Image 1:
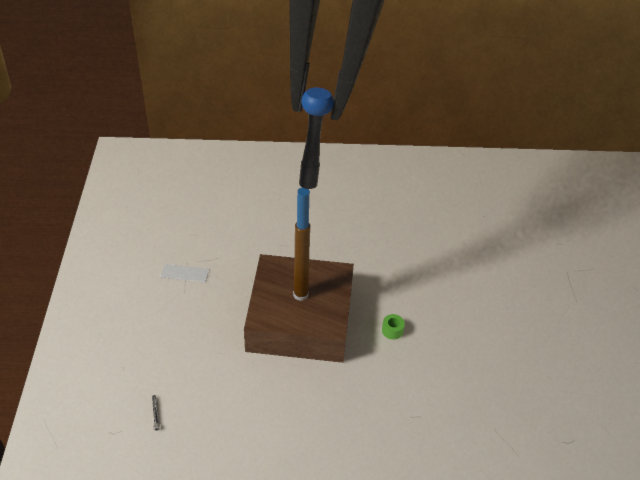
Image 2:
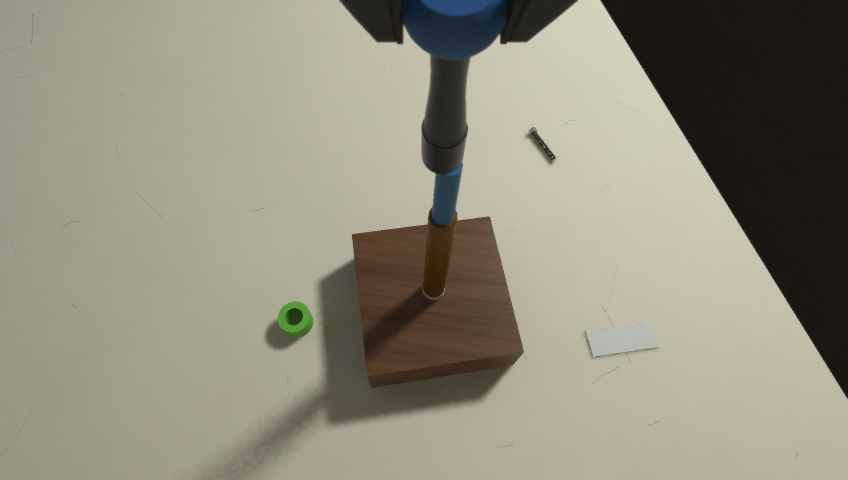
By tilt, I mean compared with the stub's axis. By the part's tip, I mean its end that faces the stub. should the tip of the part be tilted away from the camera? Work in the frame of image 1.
yes
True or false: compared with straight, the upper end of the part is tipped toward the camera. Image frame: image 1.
False
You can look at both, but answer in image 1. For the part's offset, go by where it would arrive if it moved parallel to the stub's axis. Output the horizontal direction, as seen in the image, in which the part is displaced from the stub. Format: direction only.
right
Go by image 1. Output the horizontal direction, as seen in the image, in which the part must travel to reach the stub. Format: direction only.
left
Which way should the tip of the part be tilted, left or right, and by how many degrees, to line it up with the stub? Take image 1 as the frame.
Right, 4 degrees
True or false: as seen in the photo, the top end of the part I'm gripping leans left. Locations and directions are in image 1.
False
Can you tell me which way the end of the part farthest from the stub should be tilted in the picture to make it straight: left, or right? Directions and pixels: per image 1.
Left
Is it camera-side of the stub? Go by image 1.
No.
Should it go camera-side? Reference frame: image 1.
Yes.
